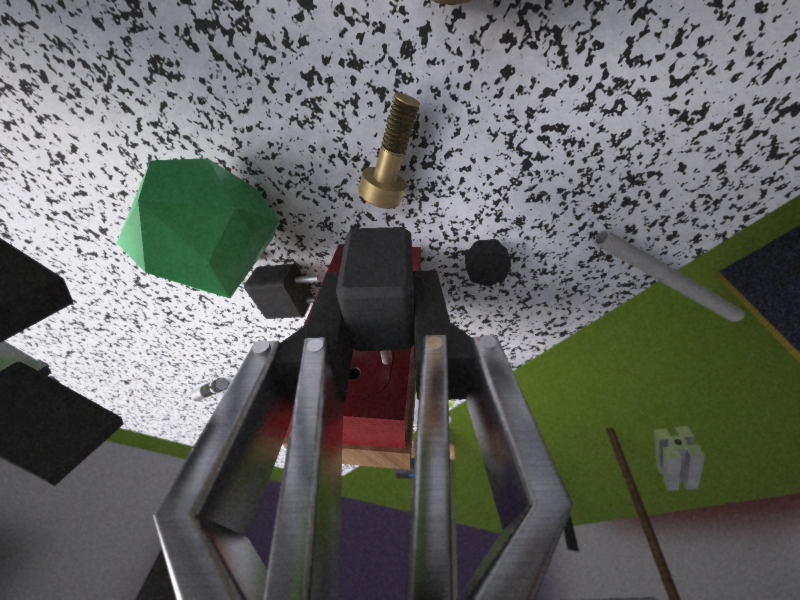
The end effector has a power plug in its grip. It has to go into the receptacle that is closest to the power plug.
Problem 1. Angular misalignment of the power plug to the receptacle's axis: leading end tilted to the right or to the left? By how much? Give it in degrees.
1° right

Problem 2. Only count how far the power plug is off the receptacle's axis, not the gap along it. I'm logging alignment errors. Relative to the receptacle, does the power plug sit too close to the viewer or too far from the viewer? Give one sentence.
It sits too far from the viewer.

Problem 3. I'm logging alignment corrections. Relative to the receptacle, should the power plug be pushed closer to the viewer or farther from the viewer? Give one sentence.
It should be pushed closer to the viewer.

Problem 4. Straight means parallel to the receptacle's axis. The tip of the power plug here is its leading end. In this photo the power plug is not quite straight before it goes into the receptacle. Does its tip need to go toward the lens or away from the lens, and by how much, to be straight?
Toward the lens, 4°

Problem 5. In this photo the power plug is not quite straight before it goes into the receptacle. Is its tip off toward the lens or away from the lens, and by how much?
Away from the lens, 4°

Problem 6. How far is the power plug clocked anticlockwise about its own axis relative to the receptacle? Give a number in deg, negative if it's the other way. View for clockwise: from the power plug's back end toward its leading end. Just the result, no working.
+6

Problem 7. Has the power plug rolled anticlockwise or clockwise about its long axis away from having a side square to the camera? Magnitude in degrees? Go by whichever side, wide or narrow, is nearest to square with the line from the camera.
8° clockwise
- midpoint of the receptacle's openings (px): [358, 354]
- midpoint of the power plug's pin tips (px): [387, 341]
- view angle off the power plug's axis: 35°
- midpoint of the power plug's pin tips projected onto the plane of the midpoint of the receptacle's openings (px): [388, 346]
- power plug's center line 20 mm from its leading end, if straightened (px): [384, 309]
